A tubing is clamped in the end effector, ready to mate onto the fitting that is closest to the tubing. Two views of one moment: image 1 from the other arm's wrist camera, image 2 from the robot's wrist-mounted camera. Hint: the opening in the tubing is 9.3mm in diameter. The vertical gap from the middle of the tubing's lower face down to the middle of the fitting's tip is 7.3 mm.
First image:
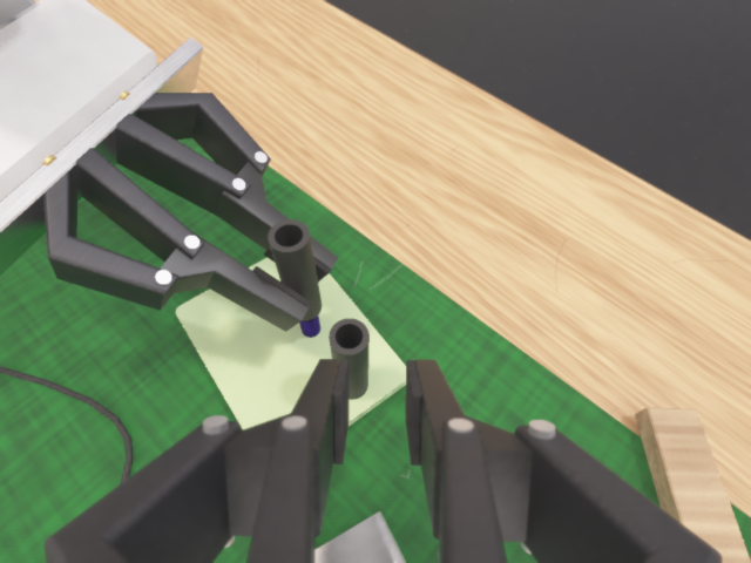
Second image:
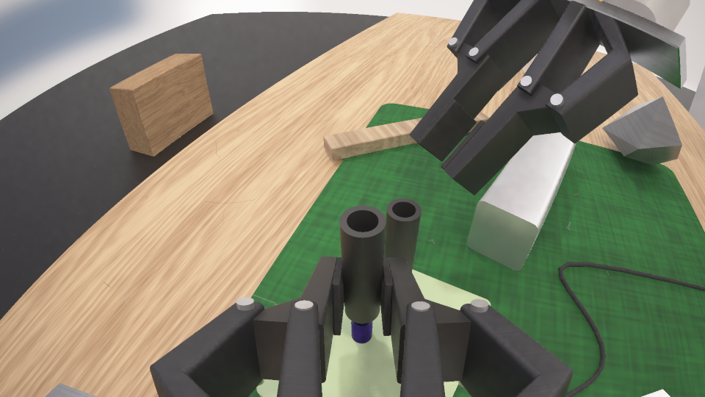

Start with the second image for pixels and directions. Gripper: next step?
It's lined up and straight, so push it straight on.
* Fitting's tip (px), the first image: (307, 314)
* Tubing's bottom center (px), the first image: (305, 306)
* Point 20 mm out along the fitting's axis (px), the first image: (302, 290)
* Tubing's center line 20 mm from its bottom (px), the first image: (299, 280)
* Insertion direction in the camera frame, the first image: [0.00, 0.52, 0.85]
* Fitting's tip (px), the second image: (361, 318)
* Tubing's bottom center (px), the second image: (362, 309)
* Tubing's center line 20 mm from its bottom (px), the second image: (362, 278)
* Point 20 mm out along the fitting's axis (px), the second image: (362, 289)
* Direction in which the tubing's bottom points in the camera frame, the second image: [0.02, 0.76, 0.64]
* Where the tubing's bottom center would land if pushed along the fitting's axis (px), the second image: (362, 318)
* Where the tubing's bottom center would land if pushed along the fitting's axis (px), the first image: (307, 314)
